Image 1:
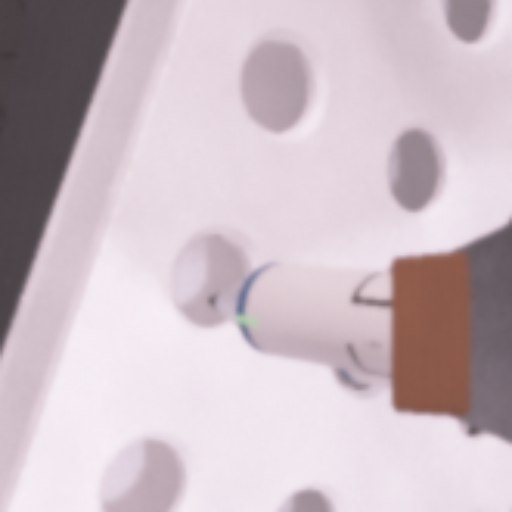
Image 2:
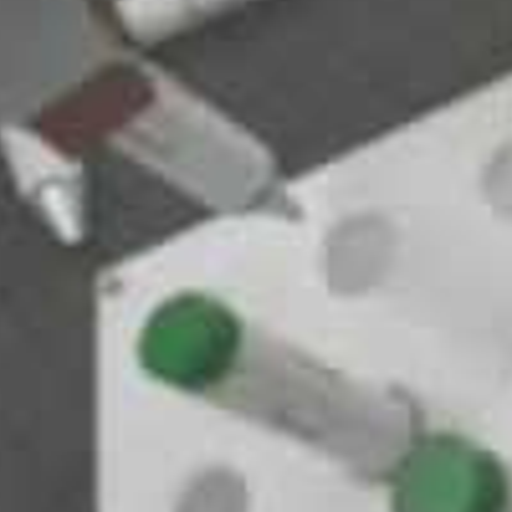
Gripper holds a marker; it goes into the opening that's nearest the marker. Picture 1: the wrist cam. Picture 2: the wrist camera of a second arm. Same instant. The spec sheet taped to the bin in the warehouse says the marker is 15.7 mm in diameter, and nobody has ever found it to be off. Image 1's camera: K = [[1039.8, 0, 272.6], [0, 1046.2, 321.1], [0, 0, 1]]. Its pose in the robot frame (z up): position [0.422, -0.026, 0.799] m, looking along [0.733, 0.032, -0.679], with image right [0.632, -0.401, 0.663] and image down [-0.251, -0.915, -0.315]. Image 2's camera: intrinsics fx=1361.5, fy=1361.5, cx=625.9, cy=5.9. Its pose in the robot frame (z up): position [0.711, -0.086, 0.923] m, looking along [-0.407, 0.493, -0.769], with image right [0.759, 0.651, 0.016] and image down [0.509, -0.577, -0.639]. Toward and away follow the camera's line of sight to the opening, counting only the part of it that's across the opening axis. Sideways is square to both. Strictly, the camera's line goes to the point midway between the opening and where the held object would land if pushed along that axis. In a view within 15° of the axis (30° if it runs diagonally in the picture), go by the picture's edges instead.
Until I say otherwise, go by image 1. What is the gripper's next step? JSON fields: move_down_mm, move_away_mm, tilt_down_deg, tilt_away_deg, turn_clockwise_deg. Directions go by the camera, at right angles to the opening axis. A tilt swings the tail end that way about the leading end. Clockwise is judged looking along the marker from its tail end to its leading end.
{"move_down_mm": -3.6, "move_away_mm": 8.5, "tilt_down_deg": 0, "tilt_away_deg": 0, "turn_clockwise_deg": 0}

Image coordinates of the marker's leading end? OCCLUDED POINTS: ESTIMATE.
(211, 300)

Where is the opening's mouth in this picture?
(219, 282)

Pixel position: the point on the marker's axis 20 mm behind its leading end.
(275, 309)

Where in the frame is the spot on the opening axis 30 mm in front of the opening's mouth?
(312, 292)

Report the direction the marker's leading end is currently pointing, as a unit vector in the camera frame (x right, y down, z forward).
[-0.59, -0.09, 0.80]

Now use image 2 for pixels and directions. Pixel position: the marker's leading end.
(301, 219)

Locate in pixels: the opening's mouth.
(354, 256)

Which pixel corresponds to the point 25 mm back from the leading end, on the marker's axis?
(232, 172)

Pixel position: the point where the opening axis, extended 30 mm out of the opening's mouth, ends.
(275, 203)

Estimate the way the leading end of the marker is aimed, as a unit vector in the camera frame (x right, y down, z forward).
[0.39, 0.50, 0.77]

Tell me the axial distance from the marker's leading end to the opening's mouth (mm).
11.1

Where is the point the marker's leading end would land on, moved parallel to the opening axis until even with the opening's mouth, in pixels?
(329, 237)

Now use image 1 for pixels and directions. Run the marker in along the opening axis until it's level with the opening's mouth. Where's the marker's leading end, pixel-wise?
(180, 296)

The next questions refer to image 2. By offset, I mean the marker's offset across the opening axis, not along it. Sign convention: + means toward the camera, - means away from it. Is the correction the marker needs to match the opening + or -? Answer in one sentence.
The correction is +.
